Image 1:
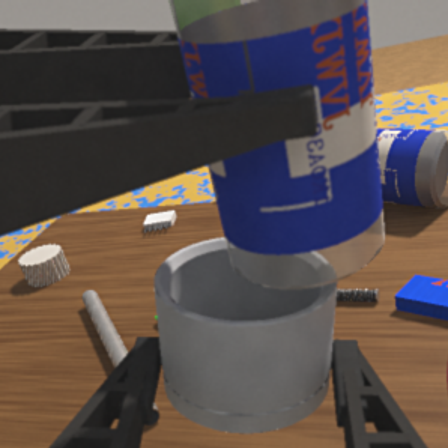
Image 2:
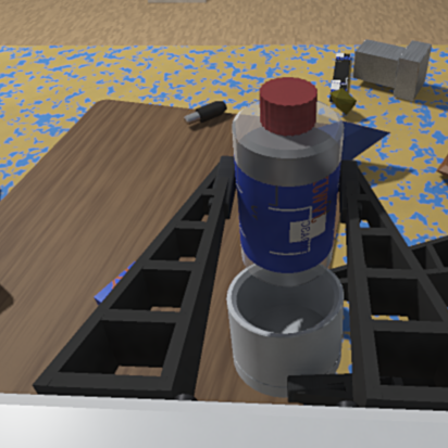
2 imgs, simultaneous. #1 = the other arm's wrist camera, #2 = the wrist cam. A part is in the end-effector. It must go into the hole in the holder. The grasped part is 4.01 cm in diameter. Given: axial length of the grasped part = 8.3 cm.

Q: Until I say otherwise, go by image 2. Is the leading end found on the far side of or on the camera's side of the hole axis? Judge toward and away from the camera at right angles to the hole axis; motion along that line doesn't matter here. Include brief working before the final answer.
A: Image 2: leading end at (287, 253), hole at (285, 292)
Image 1: leading end at (307, 252), hole at (245, 275)
Let g be the gap along the axis, d the offset away from image 2's camera, and s the offset to the right in image 2
s ≈ 1.3 mm
In image 2 it looks 16.9 mm out along the axis: 0.74 g + 0.67 d = 16.9
In image 1 it looks 16.1 mm across the axis (right is positive): 1.0 d - 0.07 s = 16.1
Solving: g = 8.2 mm, d = 16.2 mm
So: Far side
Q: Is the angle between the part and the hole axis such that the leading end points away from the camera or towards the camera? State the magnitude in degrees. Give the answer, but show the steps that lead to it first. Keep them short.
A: If it were straight, the part would be seen about 52° from end-on
It's seen about 42° from end-on
Its rear end leans 52 - 42 = 10° towards the camera, so its leading end points away from the camera
So: Away, 10°
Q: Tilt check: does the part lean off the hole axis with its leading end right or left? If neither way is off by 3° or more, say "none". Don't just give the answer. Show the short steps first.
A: Leading end at (287, 253)
50 mm back along its center line: (287, 165)
If it were straight, that would be at (283, 153)
The difference has a component of 3.5 px right
At about 2.56 px/mm, that's 3.5 / 2.56 = 1.4 mm
Its rear end leans asin(1.4 / 50) = 2° that way, so its leading end points left
So: none
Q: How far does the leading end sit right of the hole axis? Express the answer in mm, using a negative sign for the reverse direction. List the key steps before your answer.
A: Leading end at (287, 253), hole at (285, 292)
Gap along the axis ≈ 8.0 mm
Pushed straight in, it lands at (287, 267)
Its miss has a component of 3.0 px right
Scale that way ≈ 2.27 px/mm
Offset = 3.0 / 2.27 = 1.3 mm
So: 1.3
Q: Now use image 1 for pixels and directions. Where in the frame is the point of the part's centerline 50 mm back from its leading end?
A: (275, 47)
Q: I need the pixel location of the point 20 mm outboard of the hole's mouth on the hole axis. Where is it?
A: (244, 205)
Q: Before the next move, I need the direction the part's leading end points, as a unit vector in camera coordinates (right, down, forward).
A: [0.18, 0.78, 0.60]
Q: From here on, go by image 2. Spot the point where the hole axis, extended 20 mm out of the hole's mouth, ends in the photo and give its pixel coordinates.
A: (284, 254)
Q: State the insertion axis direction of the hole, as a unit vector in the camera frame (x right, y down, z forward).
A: [0.02, 0.88, 0.47]
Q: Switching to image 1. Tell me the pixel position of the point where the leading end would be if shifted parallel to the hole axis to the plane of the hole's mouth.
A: (305, 279)
